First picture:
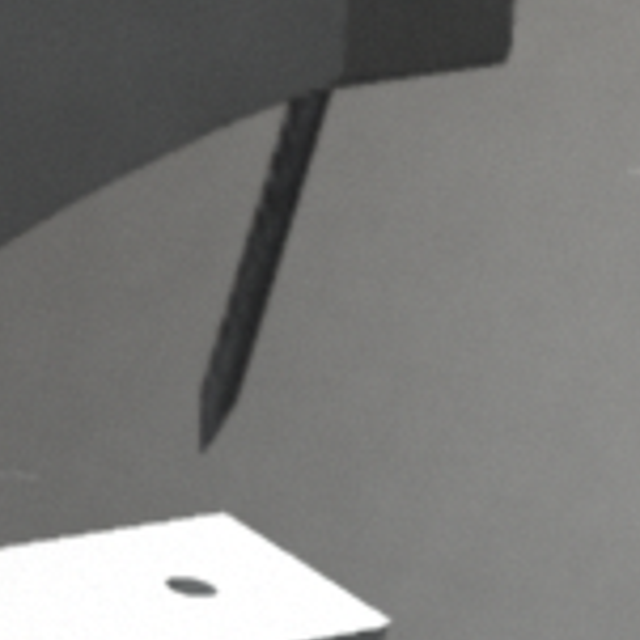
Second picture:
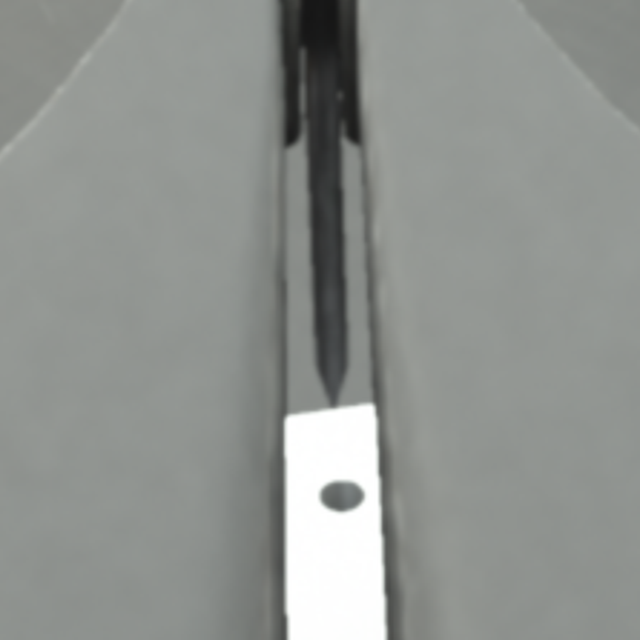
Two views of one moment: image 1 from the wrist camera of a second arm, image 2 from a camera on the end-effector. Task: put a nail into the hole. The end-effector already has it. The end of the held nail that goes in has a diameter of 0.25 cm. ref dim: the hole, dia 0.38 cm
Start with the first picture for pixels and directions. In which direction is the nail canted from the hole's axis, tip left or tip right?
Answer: Left
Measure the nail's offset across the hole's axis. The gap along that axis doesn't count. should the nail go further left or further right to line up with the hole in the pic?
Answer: further right
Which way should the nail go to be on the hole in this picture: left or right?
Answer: right
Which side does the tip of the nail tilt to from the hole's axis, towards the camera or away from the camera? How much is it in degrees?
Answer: 4° towards
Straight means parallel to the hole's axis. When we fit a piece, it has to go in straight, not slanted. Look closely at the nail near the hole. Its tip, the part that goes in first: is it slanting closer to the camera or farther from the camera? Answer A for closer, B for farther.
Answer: A
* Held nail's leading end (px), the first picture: [201, 452]
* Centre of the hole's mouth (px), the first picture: [191, 587]
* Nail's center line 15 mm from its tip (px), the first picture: [269, 229]
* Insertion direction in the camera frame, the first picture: [-0.17, 0.95, 0.27]
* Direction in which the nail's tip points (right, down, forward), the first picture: [-0.28, 0.94, 0.20]
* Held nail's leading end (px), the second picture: [333, 408]
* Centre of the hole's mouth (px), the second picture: [341, 495]
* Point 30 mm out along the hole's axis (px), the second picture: [331, 159]
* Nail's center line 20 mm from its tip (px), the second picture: [324, 159]
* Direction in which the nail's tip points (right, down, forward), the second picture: [0.03, 0.95, 0.32]
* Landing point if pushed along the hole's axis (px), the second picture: [336, 504]
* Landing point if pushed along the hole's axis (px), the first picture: [176, 585]
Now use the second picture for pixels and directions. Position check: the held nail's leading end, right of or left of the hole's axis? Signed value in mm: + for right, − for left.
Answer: -0.4
